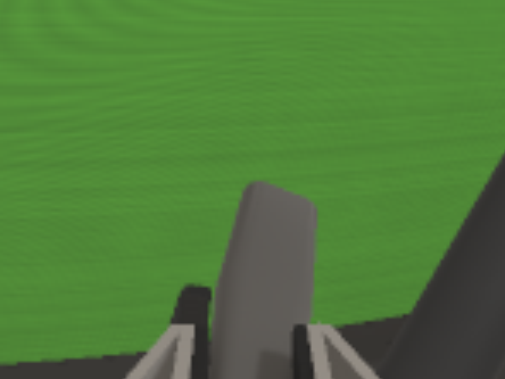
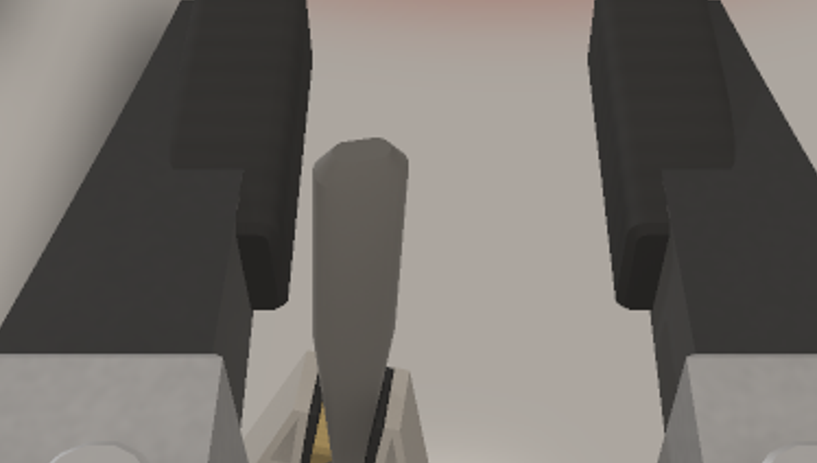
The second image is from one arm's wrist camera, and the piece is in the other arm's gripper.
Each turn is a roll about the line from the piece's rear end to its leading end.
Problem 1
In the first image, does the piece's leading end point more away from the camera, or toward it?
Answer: away
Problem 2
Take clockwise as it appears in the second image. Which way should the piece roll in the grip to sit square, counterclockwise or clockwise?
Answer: clockwise
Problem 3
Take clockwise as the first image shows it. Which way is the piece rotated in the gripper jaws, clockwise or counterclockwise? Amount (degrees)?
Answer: clockwise, 21.8°
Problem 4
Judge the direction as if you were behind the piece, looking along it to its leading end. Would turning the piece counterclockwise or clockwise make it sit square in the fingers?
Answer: counterclockwise
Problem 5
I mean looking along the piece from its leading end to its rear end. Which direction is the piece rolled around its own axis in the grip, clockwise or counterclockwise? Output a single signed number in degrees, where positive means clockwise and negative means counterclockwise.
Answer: -21.8
